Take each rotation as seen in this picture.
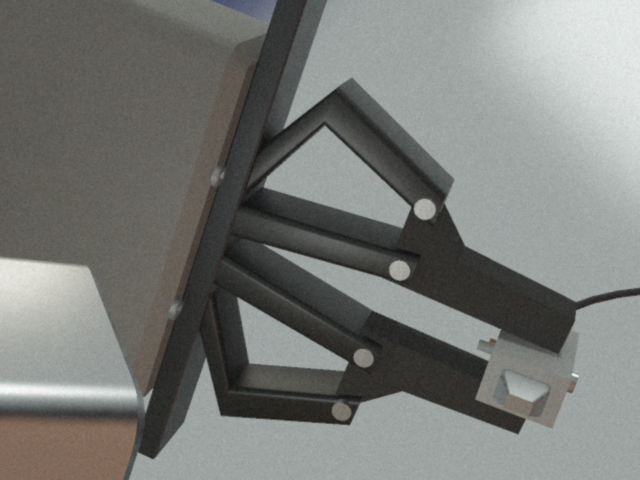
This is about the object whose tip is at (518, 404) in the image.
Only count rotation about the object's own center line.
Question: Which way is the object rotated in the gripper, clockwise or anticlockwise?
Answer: anticlockwise
